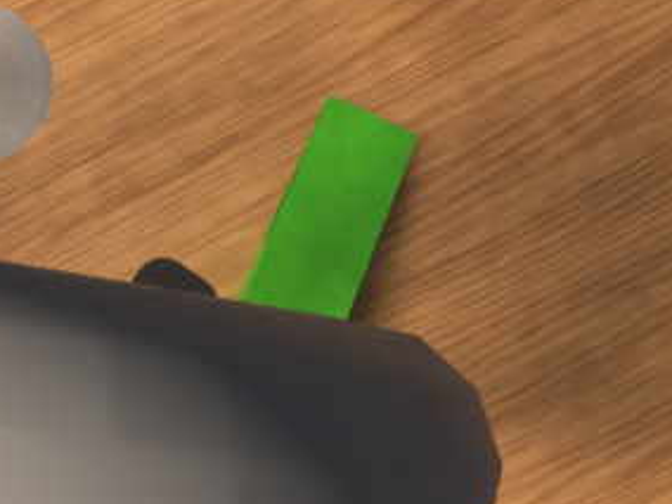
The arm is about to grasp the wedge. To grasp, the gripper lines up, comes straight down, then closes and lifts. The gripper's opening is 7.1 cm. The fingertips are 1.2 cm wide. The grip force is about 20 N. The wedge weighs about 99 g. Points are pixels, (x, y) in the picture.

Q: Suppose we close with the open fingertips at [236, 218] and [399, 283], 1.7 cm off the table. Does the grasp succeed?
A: Yes
